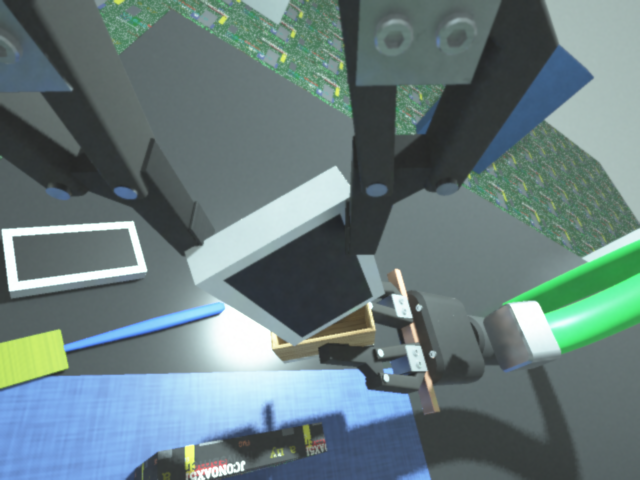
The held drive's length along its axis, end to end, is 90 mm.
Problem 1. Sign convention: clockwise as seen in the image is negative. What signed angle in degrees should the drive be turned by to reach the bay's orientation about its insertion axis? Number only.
-17

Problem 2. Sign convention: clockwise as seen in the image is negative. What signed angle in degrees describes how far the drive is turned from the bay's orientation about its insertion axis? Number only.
17

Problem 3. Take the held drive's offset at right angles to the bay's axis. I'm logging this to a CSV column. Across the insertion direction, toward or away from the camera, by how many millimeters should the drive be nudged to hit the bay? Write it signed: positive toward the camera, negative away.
-2.7

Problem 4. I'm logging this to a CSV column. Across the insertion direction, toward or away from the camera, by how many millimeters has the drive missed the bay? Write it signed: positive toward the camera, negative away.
2.7

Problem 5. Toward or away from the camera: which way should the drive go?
Away from the camera

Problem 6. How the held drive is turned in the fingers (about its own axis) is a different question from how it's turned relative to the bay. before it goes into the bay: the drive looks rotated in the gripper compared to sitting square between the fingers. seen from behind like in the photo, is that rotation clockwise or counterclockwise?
counterclockwise

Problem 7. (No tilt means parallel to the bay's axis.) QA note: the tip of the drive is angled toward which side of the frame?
Right

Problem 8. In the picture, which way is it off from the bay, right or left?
right
